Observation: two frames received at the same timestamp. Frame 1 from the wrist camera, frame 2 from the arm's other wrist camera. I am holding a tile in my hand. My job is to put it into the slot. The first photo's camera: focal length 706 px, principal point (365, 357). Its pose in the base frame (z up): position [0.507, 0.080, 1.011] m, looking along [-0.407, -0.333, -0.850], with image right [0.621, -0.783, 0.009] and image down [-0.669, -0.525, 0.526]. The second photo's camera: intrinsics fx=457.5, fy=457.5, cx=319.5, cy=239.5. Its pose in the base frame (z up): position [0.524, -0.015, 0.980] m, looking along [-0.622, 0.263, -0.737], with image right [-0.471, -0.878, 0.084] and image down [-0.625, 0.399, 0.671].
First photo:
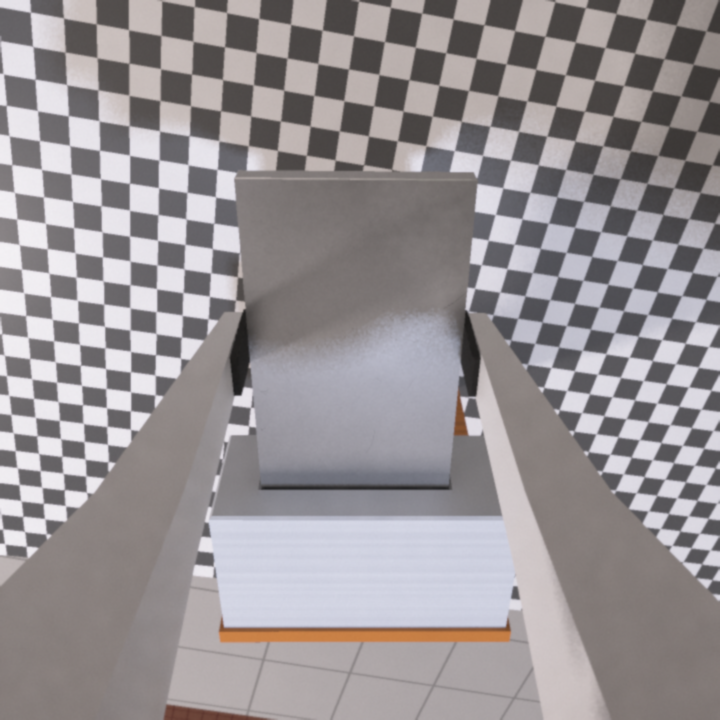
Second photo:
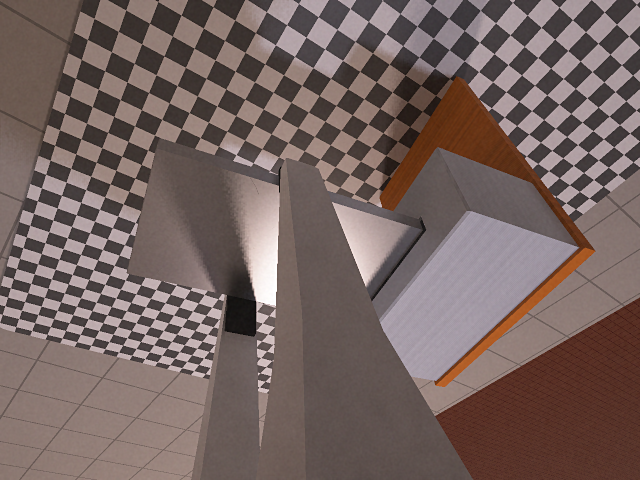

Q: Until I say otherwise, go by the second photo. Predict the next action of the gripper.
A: It's lined up and straight, so guide it straight in.
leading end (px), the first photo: (355, 480)
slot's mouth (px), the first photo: (355, 480)
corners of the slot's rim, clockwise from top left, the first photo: (263, 473), (447, 473), (449, 488), (260, 488)
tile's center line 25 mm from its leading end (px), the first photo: (355, 394)
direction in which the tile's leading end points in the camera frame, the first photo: [-0.01, 0.85, 0.53]
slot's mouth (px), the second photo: (384, 274)
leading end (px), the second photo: (384, 274)
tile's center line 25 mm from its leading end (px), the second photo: (312, 256)
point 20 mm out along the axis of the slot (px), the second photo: (328, 260)
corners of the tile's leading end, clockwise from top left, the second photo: (419, 219), (423, 230), (354, 322), (352, 311)
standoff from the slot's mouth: 0.1 mm
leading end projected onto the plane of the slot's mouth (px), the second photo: (384, 274)
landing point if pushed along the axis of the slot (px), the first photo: (355, 480)
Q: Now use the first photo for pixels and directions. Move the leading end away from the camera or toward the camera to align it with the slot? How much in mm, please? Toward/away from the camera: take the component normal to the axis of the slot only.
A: 0.0 mm
